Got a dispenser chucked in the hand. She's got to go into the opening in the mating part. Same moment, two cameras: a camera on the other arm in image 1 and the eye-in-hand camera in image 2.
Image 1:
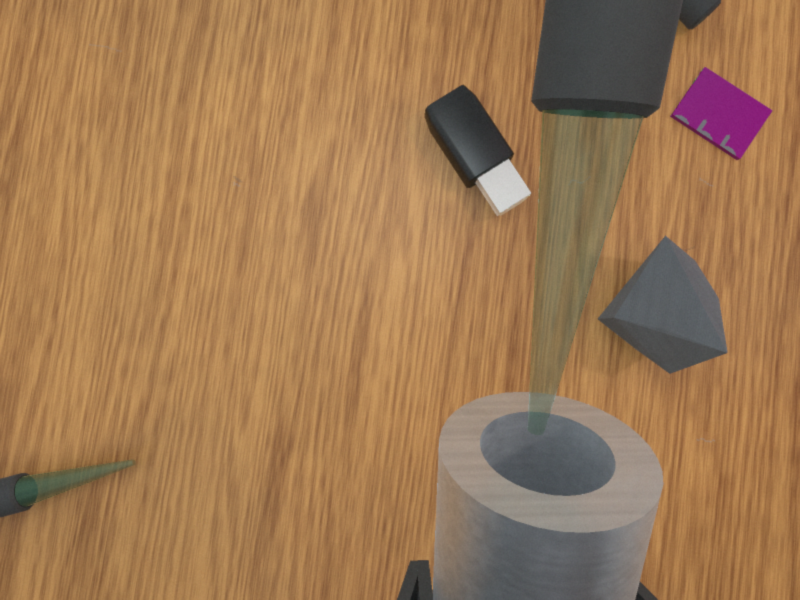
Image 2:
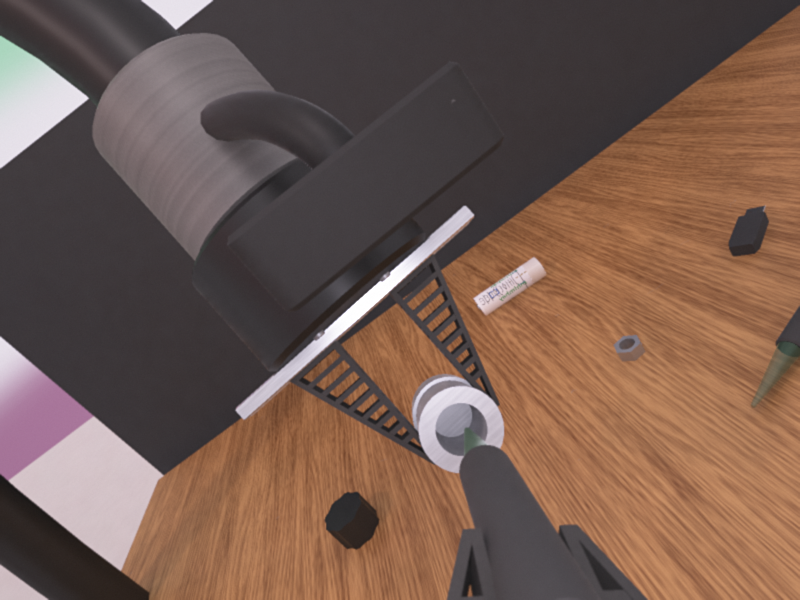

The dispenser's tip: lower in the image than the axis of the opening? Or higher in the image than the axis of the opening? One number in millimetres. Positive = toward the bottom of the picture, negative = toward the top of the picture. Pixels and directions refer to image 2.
0.1
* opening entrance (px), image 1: (545, 448)
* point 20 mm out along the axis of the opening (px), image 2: (468, 438)
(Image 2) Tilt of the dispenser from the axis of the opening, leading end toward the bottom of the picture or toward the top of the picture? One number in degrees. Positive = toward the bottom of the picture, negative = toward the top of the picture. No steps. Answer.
-6
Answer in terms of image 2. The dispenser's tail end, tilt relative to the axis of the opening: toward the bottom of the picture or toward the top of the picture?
down
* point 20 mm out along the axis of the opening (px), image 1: (563, 315)
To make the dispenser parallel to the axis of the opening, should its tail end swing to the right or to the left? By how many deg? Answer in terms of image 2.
0°
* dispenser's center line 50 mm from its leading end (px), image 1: (606, 30)
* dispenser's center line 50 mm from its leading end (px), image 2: (490, 481)
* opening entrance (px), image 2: (461, 429)
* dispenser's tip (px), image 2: (467, 430)
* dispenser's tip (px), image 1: (535, 430)
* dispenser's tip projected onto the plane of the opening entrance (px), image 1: (534, 443)
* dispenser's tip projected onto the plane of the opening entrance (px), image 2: (466, 429)
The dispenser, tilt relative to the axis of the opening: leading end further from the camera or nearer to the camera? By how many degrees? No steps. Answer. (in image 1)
nearer, 5°
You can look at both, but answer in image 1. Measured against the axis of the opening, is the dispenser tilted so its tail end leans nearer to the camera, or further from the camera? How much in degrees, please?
further, 5°
